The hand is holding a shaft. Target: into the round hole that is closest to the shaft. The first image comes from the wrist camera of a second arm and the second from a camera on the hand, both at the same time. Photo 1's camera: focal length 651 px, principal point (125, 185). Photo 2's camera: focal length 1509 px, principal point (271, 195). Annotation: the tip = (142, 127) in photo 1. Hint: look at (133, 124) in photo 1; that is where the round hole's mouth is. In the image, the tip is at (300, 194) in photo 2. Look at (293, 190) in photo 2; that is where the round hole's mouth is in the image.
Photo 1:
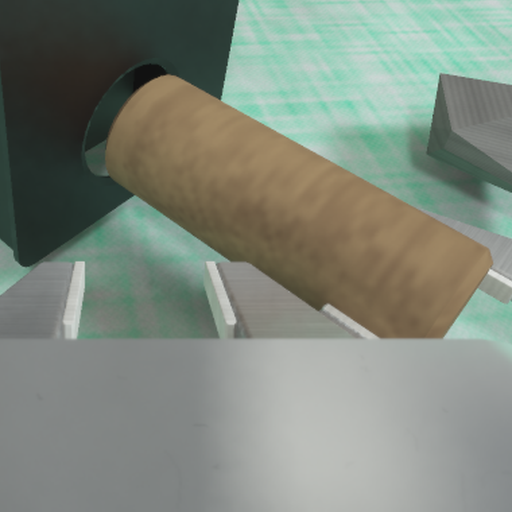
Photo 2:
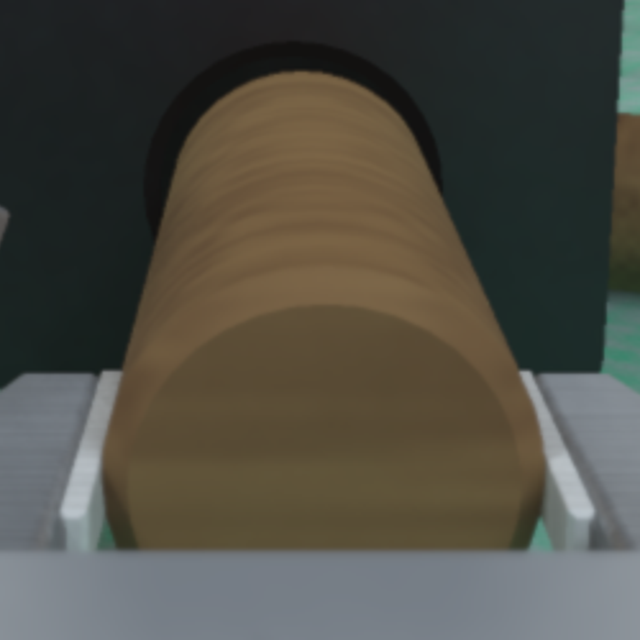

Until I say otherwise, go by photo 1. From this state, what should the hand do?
It's lined up and straight, so guide it straight in.
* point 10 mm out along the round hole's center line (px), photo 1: (162, 142)
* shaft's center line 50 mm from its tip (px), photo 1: (308, 230)
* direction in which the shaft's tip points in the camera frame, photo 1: [-0.72, -0.50, 0.49]
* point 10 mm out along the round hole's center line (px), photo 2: (294, 210)
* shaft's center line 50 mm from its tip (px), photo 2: (311, 330)
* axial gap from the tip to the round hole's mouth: 2 mm
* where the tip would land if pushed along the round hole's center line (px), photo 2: (300, 190)
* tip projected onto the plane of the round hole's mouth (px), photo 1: (136, 123)
